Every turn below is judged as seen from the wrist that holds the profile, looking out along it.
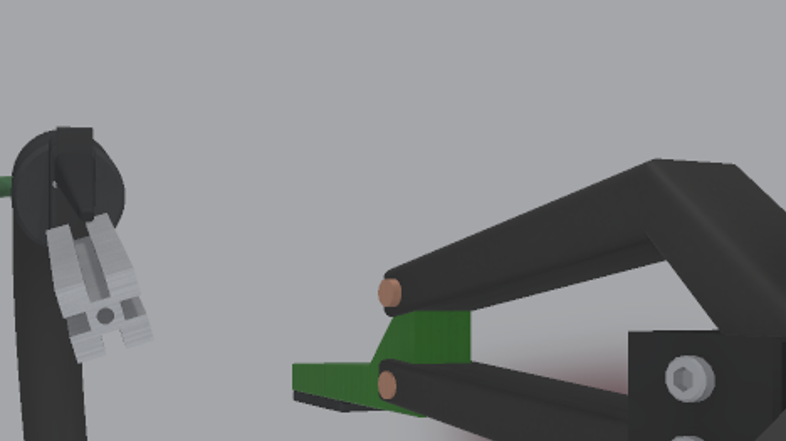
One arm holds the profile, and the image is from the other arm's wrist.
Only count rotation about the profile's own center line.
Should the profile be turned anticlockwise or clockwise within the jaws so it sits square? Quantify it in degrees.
Anticlockwise, 17°
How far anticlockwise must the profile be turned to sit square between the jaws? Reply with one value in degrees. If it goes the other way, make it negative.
+17
